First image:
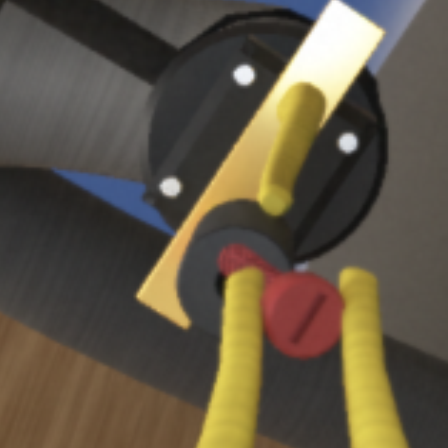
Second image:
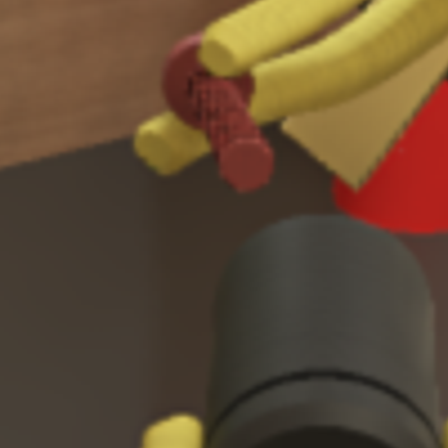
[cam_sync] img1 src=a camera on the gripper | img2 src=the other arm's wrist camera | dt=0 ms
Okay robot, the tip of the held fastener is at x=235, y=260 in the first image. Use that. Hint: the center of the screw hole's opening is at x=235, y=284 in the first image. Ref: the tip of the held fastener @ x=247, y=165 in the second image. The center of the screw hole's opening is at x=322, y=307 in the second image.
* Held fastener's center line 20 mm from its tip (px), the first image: x=272, y=289
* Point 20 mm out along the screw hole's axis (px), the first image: x=228, y=315
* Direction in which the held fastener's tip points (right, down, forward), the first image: [-0.26, -0.16, 0.95]
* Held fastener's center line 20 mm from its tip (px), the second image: x=222, y=113
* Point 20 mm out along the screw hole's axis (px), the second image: x=322, y=192
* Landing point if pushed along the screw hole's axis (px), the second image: x=240, y=273
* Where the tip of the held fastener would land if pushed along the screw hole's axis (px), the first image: x=241, y=236

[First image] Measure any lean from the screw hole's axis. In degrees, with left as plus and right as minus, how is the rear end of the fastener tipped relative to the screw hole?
-15.6°

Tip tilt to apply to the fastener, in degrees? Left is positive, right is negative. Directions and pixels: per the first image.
-15.6°

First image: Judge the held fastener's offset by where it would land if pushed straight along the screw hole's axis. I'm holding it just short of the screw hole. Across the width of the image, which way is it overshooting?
To the right.

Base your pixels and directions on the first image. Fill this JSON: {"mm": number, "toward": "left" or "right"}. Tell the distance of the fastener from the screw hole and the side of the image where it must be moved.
{"mm": 1.0, "toward": "left"}

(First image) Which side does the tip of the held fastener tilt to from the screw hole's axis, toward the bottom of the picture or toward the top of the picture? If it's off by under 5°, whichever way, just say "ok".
ok

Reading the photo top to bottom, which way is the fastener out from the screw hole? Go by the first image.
Toward the top

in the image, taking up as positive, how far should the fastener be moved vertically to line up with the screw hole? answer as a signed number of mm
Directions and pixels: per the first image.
-7.4 mm

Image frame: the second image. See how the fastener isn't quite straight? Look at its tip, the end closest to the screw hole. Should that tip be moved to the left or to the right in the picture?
Left

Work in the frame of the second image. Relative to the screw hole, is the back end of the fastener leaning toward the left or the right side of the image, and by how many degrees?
Toward the left side, 8.3 degrees

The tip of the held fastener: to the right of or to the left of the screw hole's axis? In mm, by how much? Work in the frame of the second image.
6.9 mm left

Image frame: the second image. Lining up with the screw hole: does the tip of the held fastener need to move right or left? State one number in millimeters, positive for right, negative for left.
+6.9
